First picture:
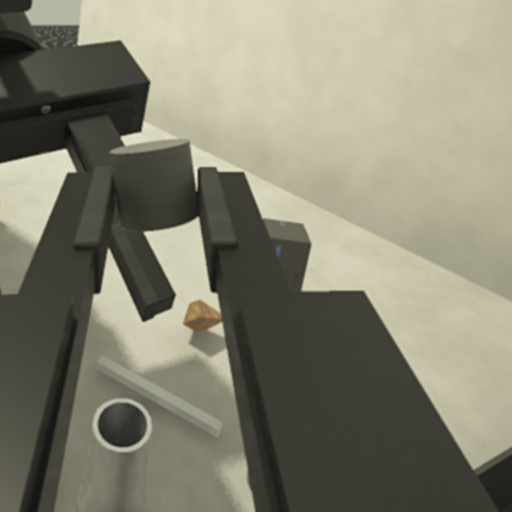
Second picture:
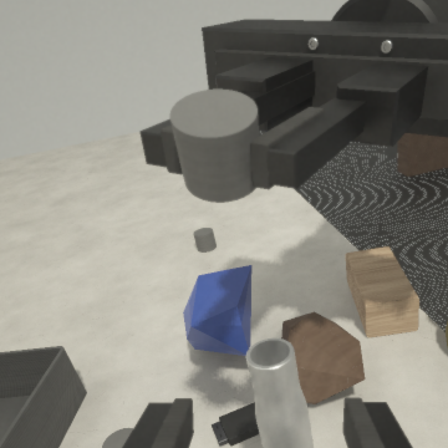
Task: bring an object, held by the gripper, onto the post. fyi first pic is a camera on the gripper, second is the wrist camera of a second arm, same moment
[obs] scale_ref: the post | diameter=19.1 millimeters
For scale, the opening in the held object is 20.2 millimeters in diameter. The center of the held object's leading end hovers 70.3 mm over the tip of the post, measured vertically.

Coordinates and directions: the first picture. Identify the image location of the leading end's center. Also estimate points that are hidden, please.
(160, 219)
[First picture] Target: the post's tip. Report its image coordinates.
(122, 423)
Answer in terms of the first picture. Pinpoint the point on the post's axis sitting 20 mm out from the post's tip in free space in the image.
(130, 370)
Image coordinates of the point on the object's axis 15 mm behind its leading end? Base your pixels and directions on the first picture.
(152, 167)
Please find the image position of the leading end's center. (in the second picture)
(223, 177)
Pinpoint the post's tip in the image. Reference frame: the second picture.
(269, 352)
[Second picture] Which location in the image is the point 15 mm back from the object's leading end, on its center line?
(216, 133)
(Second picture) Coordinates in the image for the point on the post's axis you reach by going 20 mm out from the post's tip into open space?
(261, 310)
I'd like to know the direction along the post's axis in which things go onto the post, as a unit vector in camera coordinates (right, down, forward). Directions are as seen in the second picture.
[0.13, 0.82, 0.55]
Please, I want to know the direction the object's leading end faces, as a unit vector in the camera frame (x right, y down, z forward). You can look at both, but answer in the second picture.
[0.00, 0.59, 0.81]
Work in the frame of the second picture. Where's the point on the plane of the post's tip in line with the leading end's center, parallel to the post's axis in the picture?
(261, 355)
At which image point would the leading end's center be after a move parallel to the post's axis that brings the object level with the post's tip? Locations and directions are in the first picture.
(131, 417)
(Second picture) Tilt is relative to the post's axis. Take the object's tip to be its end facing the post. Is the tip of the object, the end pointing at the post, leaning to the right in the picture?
No
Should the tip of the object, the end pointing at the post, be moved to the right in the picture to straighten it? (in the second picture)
Yes
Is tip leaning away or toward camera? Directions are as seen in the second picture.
away
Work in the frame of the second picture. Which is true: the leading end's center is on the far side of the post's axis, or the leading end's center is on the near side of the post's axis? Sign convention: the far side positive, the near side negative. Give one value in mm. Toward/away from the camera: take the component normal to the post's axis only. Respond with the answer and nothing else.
-0.5
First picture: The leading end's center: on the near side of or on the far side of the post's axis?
Far side
